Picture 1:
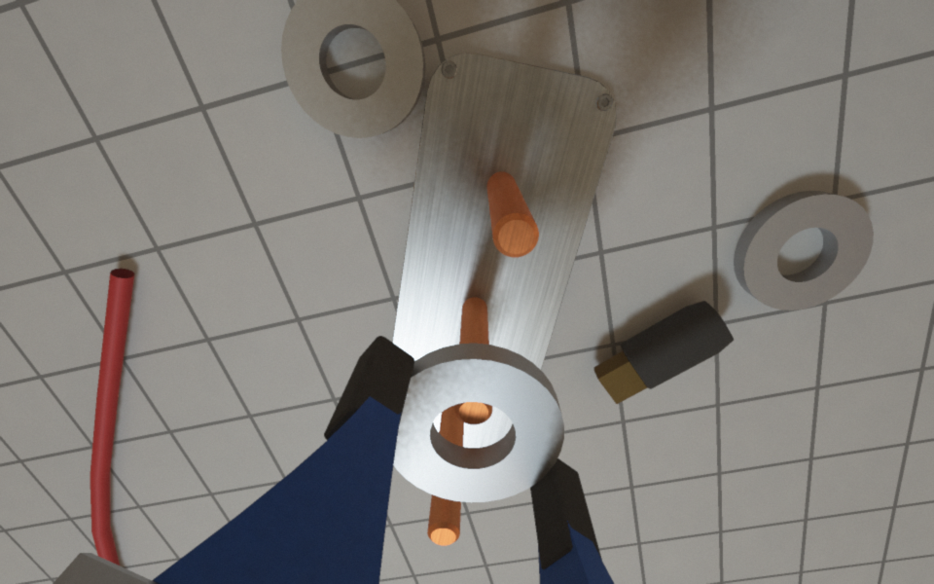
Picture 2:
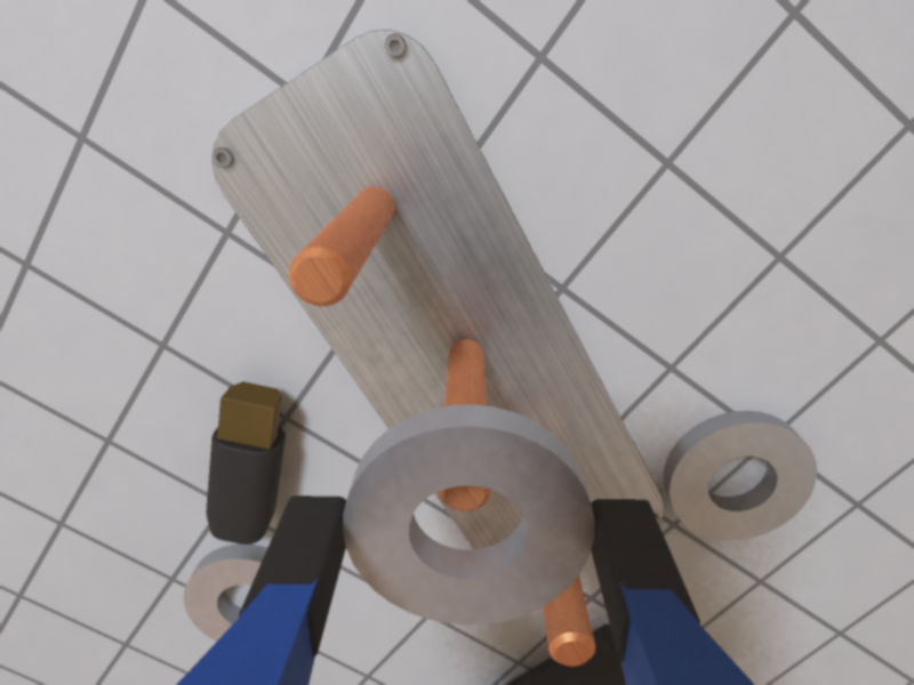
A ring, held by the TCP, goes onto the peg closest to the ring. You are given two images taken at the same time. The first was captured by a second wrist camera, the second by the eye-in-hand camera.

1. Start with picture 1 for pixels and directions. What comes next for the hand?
It's lined up and straight, so slide it straight on.
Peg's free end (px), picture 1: (473, 412)
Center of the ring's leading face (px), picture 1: (472, 416)
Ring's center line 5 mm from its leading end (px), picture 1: (472, 432)
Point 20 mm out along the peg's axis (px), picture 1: (472, 482)
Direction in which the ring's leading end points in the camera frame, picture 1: [0.02, -0.40, 0.92]
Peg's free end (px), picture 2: (464, 494)
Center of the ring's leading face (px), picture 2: (468, 506)
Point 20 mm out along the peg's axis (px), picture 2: (462, 587)
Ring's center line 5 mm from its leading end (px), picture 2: (468, 527)
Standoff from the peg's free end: 2 mm
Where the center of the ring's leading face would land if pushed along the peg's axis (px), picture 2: (468, 497)
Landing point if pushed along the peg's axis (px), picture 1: (473, 409)
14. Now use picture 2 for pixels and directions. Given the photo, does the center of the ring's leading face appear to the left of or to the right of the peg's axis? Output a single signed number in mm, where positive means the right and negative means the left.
1
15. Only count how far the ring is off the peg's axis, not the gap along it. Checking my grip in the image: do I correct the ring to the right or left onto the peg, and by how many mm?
Left, 1 mm
